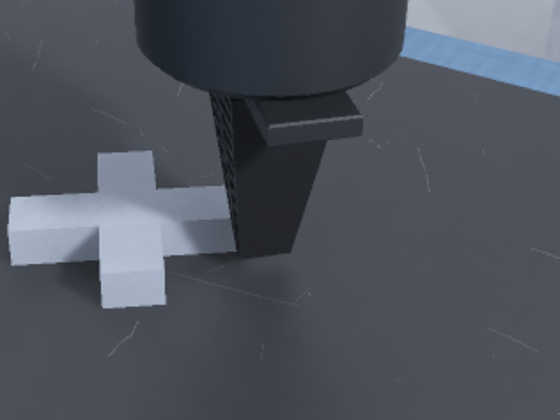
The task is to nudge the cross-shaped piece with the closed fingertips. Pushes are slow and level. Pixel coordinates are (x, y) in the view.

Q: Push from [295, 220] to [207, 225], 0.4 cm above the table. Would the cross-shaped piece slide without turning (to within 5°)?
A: Yes
